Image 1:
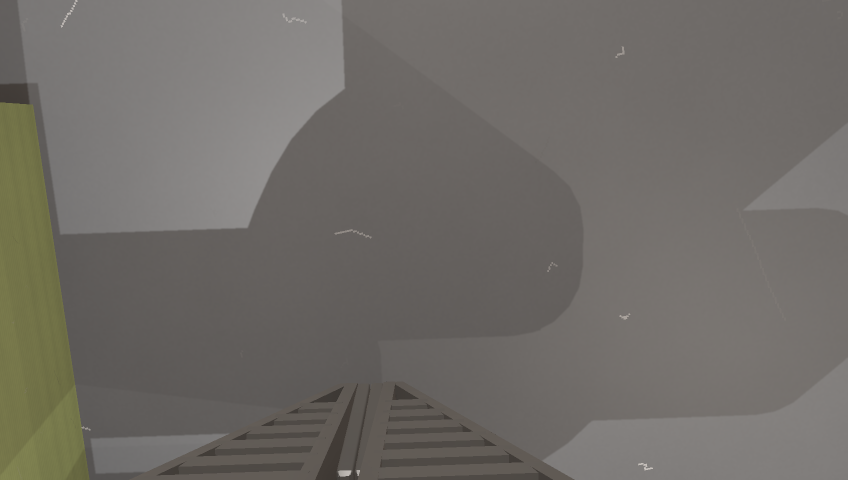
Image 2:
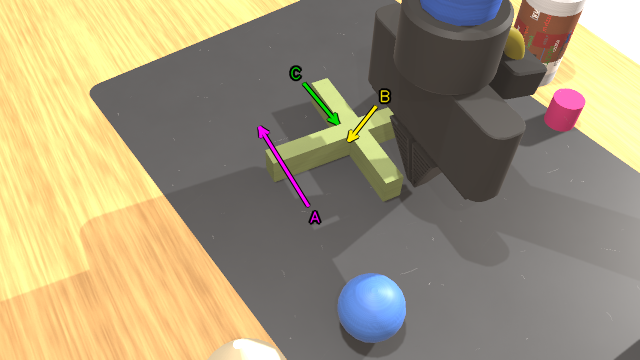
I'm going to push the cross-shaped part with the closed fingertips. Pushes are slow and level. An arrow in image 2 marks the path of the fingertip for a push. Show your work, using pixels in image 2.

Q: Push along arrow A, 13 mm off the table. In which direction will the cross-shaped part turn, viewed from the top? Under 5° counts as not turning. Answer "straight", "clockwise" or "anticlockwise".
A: Center of mass: (353, 136)
Path: (308, 205) to (260, 127)
Looking along the push, its line passes 71 mm left of the center of mass.
Pushing on the left turns it clockwise.
Answer: clockwise
